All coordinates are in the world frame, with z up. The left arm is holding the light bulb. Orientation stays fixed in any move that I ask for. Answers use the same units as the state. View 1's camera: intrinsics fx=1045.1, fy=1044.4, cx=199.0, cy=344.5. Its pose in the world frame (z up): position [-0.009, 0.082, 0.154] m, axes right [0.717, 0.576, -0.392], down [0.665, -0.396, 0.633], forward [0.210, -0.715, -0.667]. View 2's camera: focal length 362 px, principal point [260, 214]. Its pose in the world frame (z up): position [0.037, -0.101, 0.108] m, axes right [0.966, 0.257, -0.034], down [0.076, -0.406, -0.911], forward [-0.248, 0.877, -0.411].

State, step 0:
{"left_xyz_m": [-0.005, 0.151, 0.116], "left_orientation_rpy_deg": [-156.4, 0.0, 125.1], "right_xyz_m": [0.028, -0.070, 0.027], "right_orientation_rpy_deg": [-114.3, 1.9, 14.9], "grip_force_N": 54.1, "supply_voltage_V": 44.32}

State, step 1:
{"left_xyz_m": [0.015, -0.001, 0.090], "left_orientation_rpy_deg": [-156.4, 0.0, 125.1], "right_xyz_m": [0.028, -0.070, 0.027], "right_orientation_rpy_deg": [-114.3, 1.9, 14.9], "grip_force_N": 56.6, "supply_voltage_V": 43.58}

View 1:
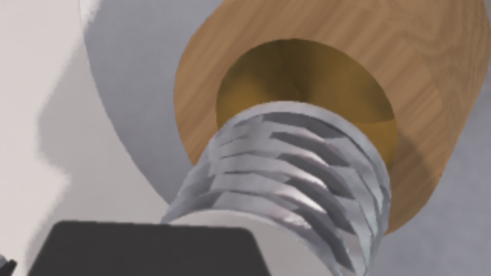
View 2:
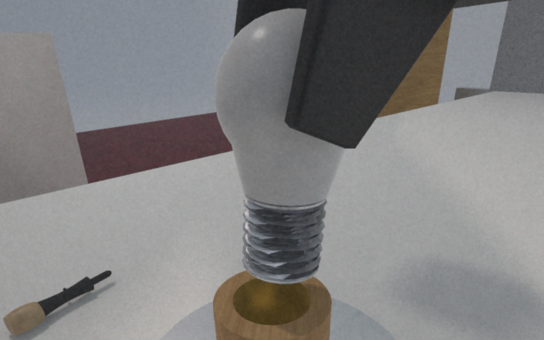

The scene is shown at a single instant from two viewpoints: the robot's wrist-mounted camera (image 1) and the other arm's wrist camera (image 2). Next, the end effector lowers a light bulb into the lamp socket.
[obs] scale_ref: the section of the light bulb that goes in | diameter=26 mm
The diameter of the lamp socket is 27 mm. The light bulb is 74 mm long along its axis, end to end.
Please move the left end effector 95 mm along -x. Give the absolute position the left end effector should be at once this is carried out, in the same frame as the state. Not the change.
[-0.080, -0.001, 0.090]

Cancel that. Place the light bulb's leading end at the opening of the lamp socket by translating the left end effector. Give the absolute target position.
[0.012, -0.003, 0.077]
